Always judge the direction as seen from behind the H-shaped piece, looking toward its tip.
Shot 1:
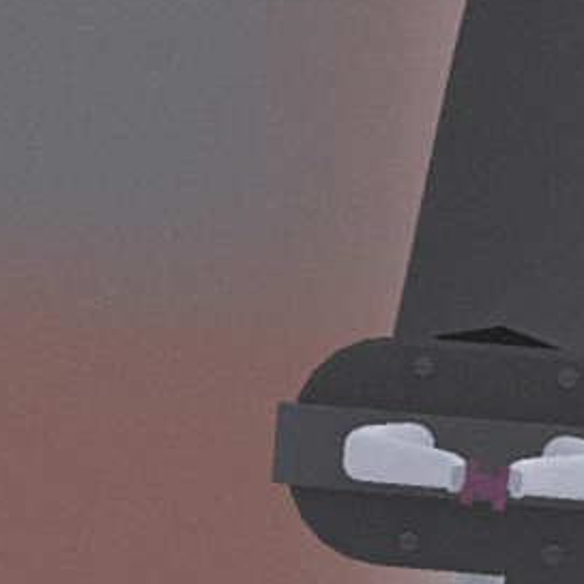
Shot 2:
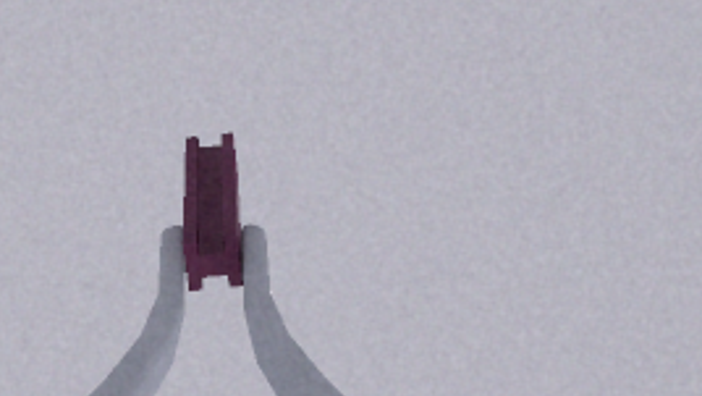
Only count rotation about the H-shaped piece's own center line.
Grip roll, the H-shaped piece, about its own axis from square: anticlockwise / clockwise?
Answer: anticlockwise
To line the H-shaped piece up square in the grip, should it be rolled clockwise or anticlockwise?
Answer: clockwise
